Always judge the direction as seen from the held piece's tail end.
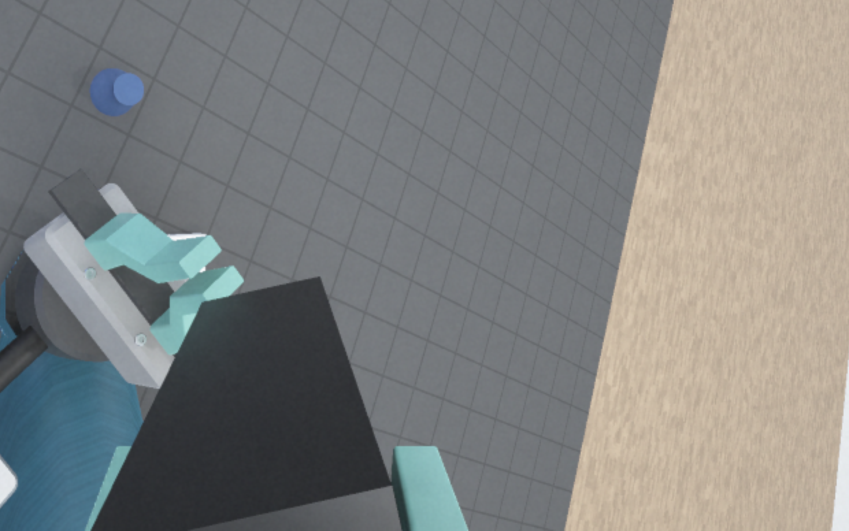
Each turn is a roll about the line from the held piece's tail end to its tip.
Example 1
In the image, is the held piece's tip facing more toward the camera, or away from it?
Away
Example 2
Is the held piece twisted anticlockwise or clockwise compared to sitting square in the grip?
Anticlockwise
